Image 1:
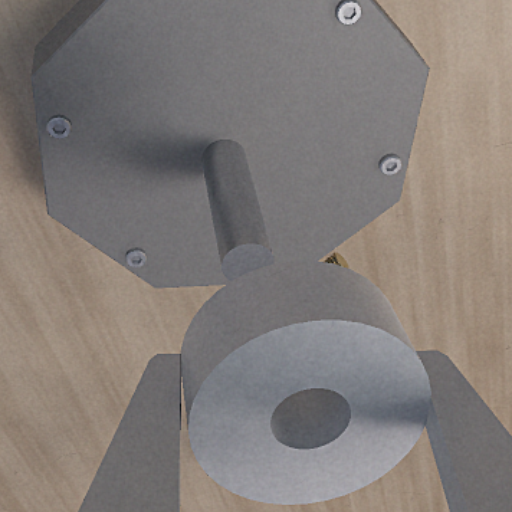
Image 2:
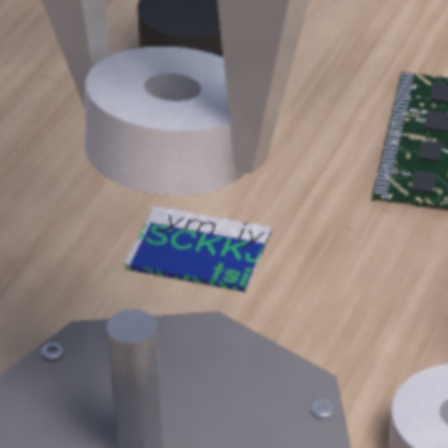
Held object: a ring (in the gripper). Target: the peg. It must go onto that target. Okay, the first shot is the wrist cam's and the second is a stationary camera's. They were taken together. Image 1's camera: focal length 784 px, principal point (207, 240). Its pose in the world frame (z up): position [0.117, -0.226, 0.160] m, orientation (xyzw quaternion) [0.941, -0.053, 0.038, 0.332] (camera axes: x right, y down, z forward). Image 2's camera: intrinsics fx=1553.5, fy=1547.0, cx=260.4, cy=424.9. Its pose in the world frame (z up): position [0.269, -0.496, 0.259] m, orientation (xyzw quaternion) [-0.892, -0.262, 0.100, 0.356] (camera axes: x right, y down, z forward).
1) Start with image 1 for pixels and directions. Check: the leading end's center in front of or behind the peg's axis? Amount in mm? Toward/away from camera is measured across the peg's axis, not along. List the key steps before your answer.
Image 1: leading end at (289, 352), peg at (247, 264)
Image 2: leading end at (168, 151), peg at (131, 325)
Let g be the gap along the axis, d the offset away from image 1's camera, and s the offset to the right in image 1
s ≈ 3.2 mm
In image 1 it looks 13.4 mm out along the axis: 0.66 g + 0.75 d - 0.01 s = 13.4
In image 2 it looks 31.6 mm out along the axis: 0.73 g - 0.59 d - 0.34 s = 31.6
Solving: g = 34.6 mm, d = -12.6 mm
So: 12.6 mm in front

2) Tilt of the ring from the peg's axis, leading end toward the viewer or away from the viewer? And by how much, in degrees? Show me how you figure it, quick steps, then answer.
If it were straight, the ring would be seen about 48° from end-on
It's seen about 41° from end-on
Its tail end leans 48 - 41 = 7° toward the viewer, so its leading end points away from the viewer
So: 7° away

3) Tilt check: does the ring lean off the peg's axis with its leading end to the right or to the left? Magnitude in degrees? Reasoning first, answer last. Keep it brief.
Leading end at (289, 352)
10 mm back along its center line: (305, 401)
If it were straight, that would be at (304, 409)
The difference has a component of 2.4 px to the right
At about 7.74 px/mm, that's 2.4 / 7.74 = 0.3 mm
Its tail end leans asin(0.3 / 10) = 2° that way, so its leading end points to the left
So: 2° left
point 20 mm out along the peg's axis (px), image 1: (265, 342)
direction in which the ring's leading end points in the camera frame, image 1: [-0.11, -0.51, 0.85]
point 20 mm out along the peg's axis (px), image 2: (126, 247)
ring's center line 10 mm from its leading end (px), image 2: (171, 103)
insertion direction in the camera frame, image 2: [-0.01, 0.69, 0.73]
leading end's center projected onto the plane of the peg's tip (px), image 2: (174, 291)
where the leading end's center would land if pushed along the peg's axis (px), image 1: (252, 207)
